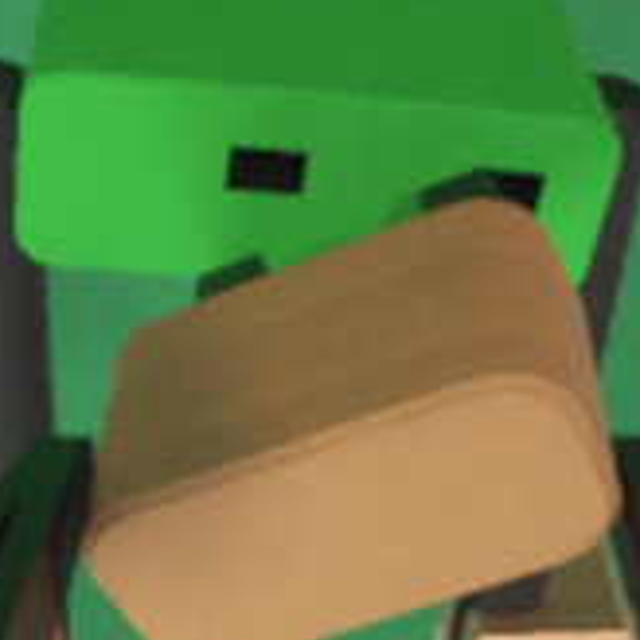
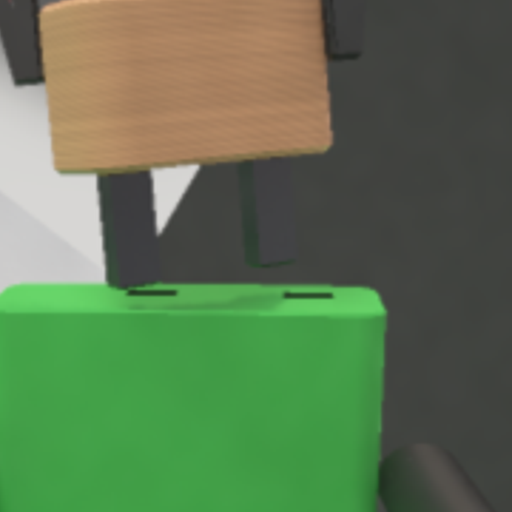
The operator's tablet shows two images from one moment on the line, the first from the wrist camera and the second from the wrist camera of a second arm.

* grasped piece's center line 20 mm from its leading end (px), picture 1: x=347, y=376
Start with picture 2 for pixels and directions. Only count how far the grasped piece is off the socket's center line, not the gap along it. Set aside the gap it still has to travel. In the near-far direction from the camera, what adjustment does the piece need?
Move it farther from the camera.
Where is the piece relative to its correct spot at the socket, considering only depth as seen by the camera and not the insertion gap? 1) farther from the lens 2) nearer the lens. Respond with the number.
2
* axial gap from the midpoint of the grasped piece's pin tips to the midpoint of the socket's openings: 3 mm
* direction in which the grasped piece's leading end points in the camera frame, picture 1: [0.00, -0.62, 0.79]
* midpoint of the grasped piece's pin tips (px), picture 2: x=205, y=275
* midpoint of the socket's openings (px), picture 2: x=229, y=294
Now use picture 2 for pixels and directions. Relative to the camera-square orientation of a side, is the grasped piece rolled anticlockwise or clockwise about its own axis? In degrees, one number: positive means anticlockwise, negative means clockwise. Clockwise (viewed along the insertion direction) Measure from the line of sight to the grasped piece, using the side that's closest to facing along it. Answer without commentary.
30.2
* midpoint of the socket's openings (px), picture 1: x=387, y=181
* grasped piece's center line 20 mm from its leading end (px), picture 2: x=193, y=130
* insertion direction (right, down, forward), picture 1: [-0.08, -0.65, 0.76]
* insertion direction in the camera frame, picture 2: [0.00, 0.95, 0.30]
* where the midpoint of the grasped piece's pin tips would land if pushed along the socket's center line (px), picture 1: x=344, y=213
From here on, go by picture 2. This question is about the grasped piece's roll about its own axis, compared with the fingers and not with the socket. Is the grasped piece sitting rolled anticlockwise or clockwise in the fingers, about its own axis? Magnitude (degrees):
24.9° anticlockwise
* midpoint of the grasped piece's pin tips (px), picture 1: x=347, y=235
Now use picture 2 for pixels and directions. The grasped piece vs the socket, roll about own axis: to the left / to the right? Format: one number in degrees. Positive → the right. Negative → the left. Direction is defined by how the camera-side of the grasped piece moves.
33.8
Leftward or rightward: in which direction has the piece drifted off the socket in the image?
Leftward
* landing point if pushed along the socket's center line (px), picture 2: x=205, y=298
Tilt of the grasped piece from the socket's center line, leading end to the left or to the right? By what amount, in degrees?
4.9° right
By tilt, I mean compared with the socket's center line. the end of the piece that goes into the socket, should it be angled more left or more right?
left
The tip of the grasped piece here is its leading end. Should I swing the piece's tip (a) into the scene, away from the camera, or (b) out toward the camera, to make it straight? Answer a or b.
a
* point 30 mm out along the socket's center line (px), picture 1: x=427, y=406
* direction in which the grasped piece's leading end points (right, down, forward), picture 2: [0.09, 0.96, 0.27]
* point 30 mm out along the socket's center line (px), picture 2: x=231, y=80
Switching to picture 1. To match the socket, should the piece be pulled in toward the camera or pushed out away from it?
Pulled in
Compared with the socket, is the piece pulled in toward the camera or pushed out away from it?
Pushed out
